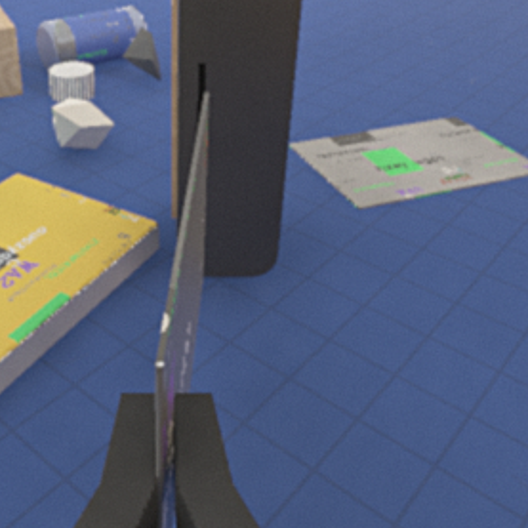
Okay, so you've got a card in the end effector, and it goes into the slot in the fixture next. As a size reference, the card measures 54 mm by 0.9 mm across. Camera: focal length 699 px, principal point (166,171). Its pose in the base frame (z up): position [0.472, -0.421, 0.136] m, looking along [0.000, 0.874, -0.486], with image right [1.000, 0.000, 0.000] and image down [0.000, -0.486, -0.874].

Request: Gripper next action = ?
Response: Tilt the card's rear end 7° to the right, pivoting on its tip. Move the card 2.6 mm further from the camera. Then guide it straight in.
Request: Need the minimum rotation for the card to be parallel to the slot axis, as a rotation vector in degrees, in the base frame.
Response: [-1, 0, 7]
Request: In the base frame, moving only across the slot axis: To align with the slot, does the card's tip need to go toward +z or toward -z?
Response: -z
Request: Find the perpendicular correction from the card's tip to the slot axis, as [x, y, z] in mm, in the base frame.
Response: [0.1, 0.0, -2.7]
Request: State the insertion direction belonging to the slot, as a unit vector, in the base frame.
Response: [0.00, 1.00, 0.00]
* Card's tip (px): (204,192)
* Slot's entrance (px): (200,156)
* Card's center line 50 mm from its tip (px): (184,331)
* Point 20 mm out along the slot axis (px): (203,192)
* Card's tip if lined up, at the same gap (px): (204,201)
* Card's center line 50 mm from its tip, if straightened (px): (216,330)
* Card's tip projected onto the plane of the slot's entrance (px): (199,147)
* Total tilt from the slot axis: 7°
